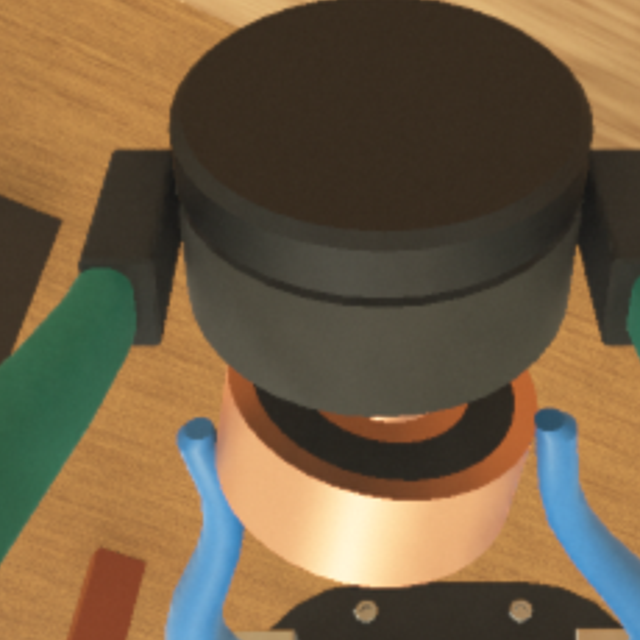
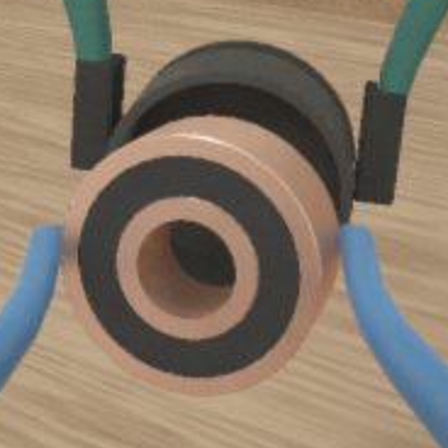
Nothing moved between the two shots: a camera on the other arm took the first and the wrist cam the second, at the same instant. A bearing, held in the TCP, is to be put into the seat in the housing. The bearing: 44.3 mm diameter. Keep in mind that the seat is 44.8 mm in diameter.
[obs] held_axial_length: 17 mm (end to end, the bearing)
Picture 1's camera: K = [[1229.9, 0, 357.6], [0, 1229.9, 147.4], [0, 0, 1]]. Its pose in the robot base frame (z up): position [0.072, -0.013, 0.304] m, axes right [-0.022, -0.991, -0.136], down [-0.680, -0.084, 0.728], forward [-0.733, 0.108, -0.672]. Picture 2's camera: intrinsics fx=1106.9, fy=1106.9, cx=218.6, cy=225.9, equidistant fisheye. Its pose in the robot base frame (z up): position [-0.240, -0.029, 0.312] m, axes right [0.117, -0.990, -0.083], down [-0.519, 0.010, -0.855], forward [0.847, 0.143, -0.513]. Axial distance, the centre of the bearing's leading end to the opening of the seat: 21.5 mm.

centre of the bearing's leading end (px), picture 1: (384, 378)
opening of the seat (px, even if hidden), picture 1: (378, 270)
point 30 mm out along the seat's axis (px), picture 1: (376, 420)
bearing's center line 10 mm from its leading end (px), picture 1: (372, 428)
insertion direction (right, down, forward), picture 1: [0.00, -0.79, -0.61]
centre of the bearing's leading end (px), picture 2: (215, 241)
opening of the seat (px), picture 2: (225, 194)
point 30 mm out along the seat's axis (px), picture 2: (203, 256)
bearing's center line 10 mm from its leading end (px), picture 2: (198, 257)
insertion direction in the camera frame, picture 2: [0.13, -0.37, 0.92]
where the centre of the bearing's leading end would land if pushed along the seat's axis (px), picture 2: (230, 198)
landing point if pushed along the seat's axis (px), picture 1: (386, 267)

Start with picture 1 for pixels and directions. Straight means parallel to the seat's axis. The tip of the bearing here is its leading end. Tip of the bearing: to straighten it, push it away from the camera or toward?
Toward

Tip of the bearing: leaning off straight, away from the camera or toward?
Away

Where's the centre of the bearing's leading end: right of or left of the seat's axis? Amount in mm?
1 mm right
